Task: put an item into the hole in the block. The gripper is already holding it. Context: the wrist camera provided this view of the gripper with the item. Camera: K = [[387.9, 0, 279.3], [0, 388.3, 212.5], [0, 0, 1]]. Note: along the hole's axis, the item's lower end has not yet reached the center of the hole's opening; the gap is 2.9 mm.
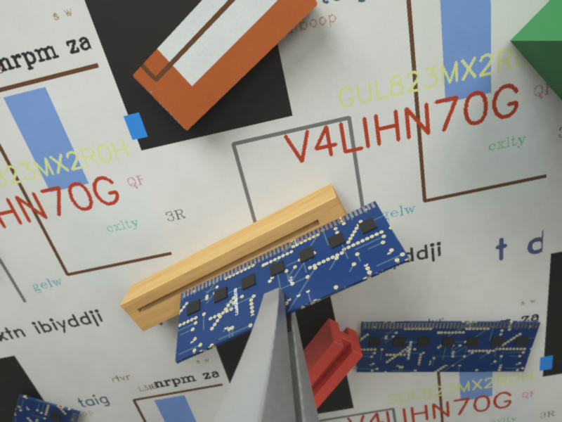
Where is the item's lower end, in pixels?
(274, 250)
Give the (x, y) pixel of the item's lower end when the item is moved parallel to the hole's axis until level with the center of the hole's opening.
(274, 247)
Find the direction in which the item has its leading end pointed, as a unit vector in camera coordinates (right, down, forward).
[-0.14, -0.58, 0.80]
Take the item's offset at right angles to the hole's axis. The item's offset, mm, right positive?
22.0 mm
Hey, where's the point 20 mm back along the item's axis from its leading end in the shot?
(280, 282)
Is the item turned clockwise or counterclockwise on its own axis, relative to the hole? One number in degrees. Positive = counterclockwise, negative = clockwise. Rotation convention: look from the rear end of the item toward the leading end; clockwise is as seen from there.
-1
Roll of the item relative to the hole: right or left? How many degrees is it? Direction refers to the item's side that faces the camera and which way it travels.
1° right
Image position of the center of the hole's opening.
(224, 268)
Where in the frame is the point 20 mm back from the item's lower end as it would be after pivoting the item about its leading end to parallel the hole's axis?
(274, 274)
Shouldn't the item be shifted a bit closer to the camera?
No
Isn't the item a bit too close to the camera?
Yes
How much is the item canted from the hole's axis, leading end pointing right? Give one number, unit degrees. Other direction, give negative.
-9
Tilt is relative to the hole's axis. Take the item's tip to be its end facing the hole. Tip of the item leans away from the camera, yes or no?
No
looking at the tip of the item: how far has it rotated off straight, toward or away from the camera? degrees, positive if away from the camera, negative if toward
-11°
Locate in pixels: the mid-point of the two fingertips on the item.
(279, 301)
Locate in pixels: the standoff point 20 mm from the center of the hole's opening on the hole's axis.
(218, 293)
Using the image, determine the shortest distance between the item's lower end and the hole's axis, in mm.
26.5
